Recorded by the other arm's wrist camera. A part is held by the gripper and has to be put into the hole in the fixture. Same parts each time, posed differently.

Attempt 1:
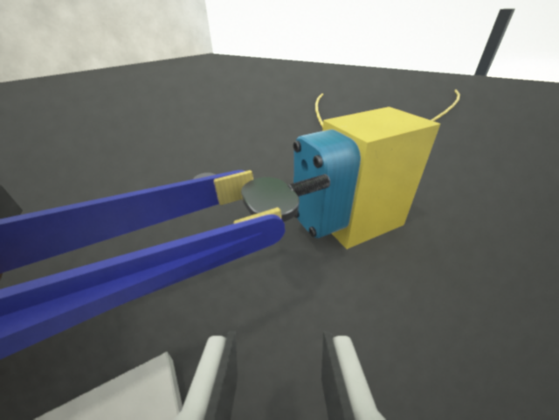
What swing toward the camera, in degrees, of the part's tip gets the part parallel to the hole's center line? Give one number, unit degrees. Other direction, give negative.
0
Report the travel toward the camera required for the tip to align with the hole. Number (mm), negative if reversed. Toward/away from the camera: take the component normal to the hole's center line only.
-18.7
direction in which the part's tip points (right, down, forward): [0.90, -0.29, 0.34]
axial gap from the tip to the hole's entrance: 1.8 mm

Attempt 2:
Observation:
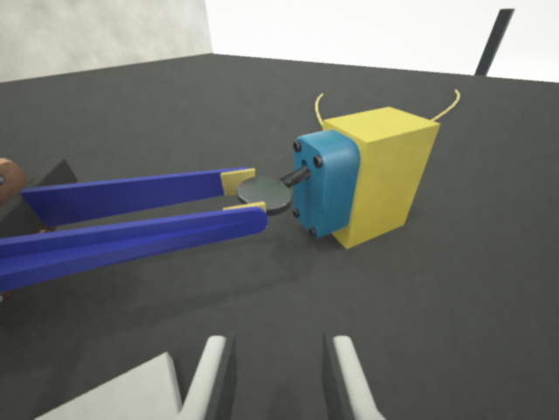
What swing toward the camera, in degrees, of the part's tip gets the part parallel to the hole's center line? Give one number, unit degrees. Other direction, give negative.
12
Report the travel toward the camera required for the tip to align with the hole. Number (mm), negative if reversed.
-2.2
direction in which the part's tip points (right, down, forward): [0.75, -0.44, 0.49]
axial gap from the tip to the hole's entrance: 0.9 mm
